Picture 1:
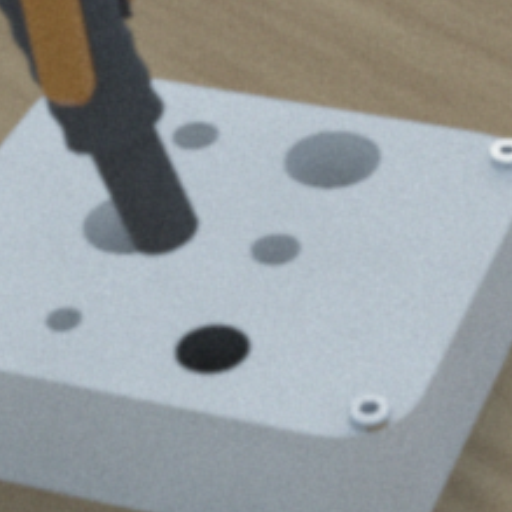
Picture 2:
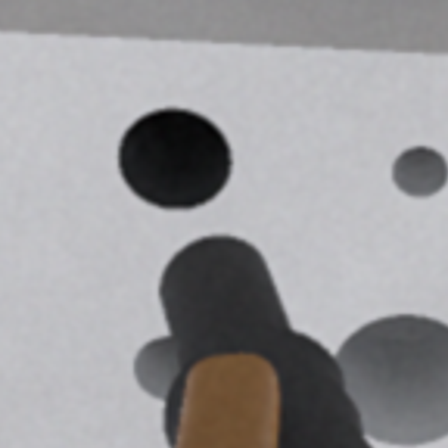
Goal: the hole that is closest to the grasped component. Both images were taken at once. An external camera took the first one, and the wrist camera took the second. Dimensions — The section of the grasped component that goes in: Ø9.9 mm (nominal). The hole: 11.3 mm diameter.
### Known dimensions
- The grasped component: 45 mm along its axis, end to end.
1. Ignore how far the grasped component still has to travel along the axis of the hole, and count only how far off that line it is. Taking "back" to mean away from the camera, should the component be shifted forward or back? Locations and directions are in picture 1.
forward
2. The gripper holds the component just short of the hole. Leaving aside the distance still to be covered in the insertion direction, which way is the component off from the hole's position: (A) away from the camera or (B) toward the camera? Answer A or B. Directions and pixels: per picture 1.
A
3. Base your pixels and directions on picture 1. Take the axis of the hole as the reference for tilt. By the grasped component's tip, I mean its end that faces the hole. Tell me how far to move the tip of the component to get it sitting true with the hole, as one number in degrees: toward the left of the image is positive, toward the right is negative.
14°
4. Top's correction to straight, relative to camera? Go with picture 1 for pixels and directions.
7° toward the camera.
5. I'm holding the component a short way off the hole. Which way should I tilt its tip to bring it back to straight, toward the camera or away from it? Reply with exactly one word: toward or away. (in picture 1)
away
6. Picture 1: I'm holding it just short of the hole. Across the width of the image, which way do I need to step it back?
To the right.
